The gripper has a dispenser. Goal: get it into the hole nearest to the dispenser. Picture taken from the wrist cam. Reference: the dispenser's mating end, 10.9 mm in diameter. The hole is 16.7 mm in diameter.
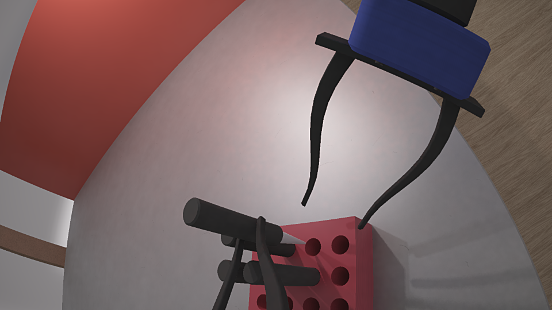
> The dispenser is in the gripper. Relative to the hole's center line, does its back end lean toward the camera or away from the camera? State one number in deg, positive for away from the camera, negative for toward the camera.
0.0

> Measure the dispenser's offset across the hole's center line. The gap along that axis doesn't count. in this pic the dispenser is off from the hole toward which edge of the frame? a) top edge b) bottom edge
a
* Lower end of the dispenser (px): (304, 243)
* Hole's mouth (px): (312, 247)
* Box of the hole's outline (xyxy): [304, 238, 320, 256]
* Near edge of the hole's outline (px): (320, 249)
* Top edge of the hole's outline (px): (315, 238)
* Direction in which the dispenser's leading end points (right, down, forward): [0.61, 0.38, 0.69]
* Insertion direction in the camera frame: [0.61, 0.38, 0.69]
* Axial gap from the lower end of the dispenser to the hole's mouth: 9 mm
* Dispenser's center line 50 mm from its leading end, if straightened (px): (268, 233)
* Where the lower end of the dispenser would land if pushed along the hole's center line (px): (310, 244)
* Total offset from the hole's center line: 4 mm
